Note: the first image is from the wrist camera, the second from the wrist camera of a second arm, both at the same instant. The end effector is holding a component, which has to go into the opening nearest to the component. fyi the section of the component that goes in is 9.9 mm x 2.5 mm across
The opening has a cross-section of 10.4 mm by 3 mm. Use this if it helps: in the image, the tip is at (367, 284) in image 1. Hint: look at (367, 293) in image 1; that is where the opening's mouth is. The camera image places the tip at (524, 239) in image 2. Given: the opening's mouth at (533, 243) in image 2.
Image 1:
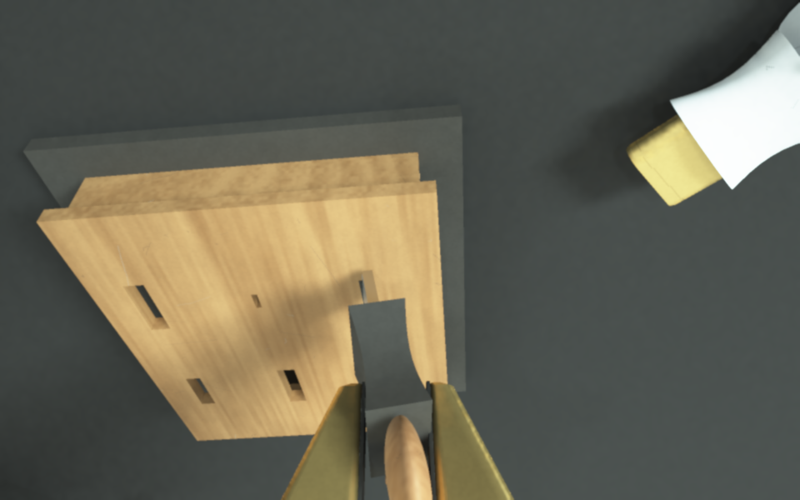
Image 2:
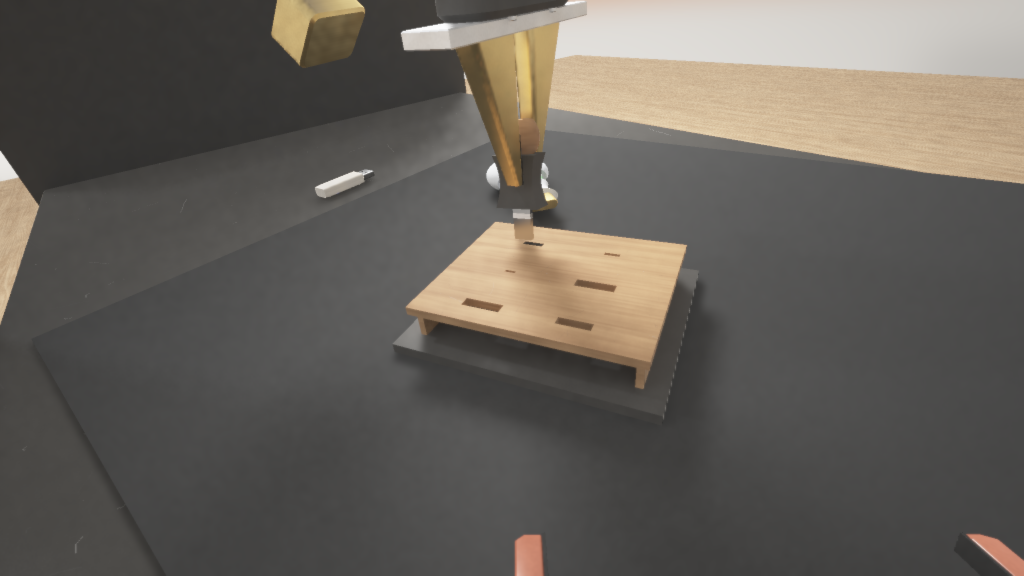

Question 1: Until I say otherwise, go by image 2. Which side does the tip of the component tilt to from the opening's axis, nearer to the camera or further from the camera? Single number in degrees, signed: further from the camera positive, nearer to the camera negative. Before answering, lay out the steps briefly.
If it were straight, the component would be seen about 63° from end-on
It's seen about 74° from end-on
Its back end leans 74 - 63 = 11° further from the camera, so its tip points nearer to the camera
Answer: -11
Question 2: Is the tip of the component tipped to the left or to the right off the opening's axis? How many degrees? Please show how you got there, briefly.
Tip at (524, 239)
20 mm back along its center line: (521, 200)
If it were straight, that would be at (521, 202)
The difference has a component of 0.5 px to the right
At about 2.02 px/mm, that's 0.5 / 2.02 = 0.2 mm
Its back end leans asin(0.2 / 20) = 1° that way, so its tip points to the left
Answer: 1 degree left
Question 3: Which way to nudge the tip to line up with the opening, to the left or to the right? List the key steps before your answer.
Tip at (524, 239), opening at (533, 243)
Gap along the axis ≈ 1.7 mm
Pushed straight in, it lands at (524, 241)
Its miss has a component of 8.7 px to the left
Scale that way ≈ 1.95 px/mm
Offset = 8.7 / 1.95 = 4.5 mm
Answer: Right
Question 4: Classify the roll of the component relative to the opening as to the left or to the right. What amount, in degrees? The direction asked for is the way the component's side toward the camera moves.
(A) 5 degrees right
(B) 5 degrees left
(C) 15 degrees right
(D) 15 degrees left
B
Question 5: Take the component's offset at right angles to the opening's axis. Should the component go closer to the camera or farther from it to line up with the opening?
Closer
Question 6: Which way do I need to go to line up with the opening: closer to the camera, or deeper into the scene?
Closer to the camera.
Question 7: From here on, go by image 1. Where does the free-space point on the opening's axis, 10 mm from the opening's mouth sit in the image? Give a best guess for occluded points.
(366, 326)
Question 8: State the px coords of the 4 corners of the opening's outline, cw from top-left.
(358, 280), (370, 279), (376, 306), (364, 307)
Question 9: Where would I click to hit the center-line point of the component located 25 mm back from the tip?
(384, 367)
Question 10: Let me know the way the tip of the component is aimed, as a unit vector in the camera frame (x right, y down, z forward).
[-0.19, -0.65, 0.74]
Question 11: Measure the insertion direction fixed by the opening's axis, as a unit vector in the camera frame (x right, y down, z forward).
[-0.02, -0.72, 0.69]
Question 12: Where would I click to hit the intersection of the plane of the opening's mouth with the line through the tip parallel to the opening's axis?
(367, 279)
